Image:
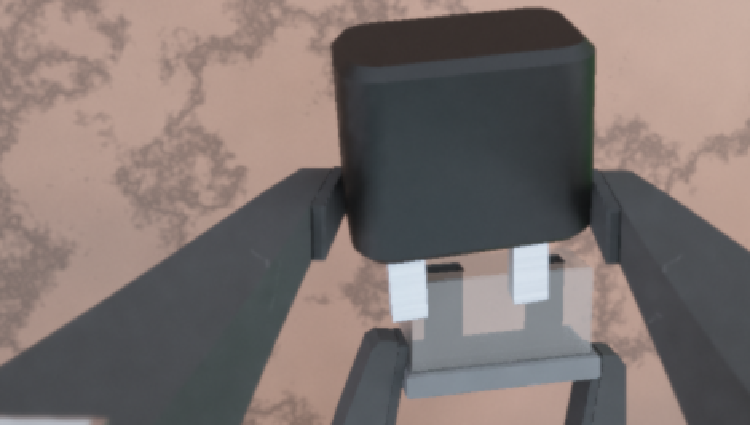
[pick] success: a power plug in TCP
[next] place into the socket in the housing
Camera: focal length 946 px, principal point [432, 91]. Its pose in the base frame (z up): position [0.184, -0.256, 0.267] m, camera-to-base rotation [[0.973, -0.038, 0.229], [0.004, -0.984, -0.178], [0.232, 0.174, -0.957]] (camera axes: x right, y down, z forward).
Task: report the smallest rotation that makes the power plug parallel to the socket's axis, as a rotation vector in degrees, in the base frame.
[-12, 0, -5]

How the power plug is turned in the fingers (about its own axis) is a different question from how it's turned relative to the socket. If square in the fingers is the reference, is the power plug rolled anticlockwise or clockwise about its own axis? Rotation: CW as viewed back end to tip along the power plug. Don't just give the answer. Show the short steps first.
Across its tip, its midline runs from [391, 317] to [545, 295]
Square in the fingers, that would run from [390, 307] to [548, 305]
So it's rolled about 12° anticlockwise
Answer: Anticlockwise

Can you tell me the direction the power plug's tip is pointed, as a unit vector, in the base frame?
[0.09, -0.98, -0.20]

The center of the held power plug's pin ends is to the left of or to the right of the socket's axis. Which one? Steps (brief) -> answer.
Tip at [469, 306], socket at [494, 263]
Gap along the axis ≈ 1.6 mm
Pushed straight in, it lands at [469, 314]
Its miss has a component of 25.3 px to the left
Scale that way ≈ 5.16 px/mm
Offset = 25.3 / 5.16 = 4.9 mm
Answer: Left

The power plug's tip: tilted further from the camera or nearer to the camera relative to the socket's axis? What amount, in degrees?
13° further

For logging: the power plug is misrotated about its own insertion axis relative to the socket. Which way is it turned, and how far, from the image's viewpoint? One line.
clockwise 3 degrees

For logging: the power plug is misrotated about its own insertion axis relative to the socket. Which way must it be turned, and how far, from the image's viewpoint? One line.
counterclockwise 3 degrees

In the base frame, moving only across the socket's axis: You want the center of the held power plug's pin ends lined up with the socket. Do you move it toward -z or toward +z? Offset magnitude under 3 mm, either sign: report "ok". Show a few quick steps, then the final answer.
Move to the right ≈ 4.9 mm, along [0.96, 0.01, 0.29]
Move further from the camera ≈ 27.4 mm, along [0.29, -0.02, -0.96]
z: 4.9 × 0.29 + 27.4 × -0.96 = -24.9 mm
Answer: -z

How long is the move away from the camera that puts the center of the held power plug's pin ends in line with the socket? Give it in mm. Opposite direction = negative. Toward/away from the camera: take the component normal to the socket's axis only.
+27.4

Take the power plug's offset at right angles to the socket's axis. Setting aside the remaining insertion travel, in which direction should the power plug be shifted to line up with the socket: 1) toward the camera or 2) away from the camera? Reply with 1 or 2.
2

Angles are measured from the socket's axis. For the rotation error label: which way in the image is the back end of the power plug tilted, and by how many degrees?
Left, 2°

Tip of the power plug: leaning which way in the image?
Right

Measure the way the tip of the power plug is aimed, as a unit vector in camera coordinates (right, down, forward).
[0.04, 0.92, 0.38]

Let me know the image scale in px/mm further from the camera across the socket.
1.6

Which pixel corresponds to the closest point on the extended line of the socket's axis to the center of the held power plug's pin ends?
[494, 256]
